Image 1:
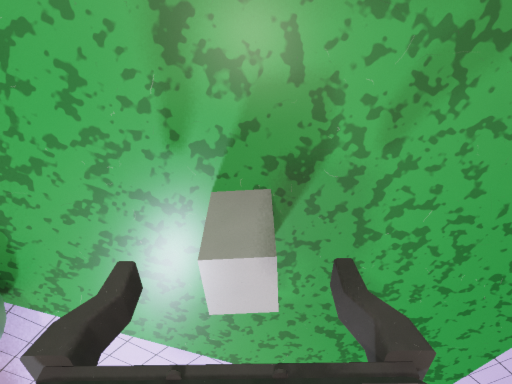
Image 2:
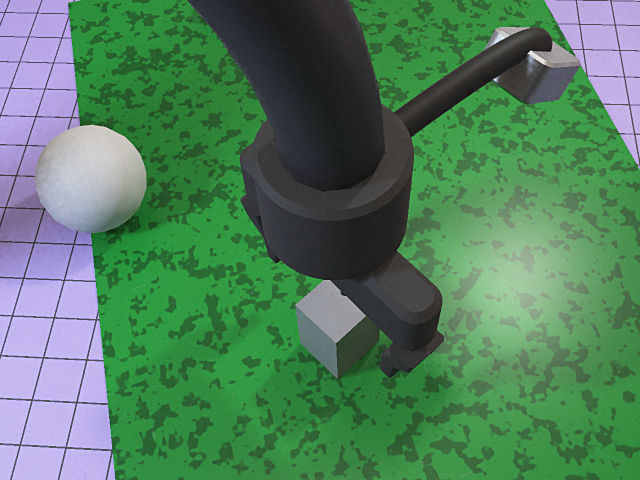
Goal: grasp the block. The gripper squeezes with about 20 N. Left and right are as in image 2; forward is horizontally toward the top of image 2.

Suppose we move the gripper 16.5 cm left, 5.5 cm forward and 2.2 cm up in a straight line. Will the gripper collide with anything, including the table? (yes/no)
yes
